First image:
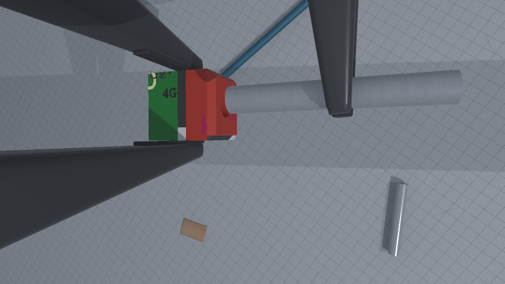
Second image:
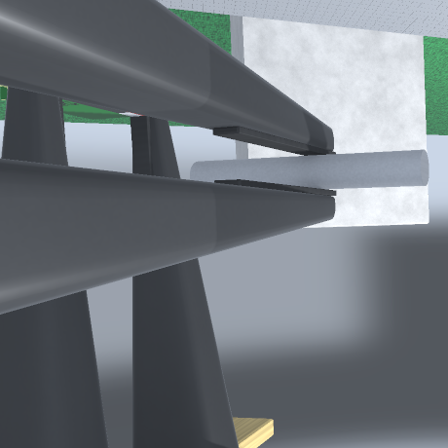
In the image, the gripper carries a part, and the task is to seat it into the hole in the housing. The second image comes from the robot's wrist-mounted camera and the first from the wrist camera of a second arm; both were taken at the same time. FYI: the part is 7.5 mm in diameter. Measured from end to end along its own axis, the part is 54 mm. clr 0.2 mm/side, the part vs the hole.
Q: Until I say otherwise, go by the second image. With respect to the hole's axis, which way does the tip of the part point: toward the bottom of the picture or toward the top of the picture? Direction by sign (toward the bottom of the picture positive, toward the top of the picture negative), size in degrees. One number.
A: 0
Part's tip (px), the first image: [230, 100]
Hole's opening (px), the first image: [225, 107]
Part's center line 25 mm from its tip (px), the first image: [323, 94]
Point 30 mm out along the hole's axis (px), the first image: [305, 104]
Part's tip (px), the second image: [200, 177]
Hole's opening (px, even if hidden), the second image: [140, 58]
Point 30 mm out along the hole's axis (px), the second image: [255, 46]
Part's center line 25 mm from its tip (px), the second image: [298, 173]
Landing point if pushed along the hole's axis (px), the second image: [148, 179]
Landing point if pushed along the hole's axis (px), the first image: [185, 102]
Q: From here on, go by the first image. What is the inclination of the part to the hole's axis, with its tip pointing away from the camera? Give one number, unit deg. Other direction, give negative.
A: 0
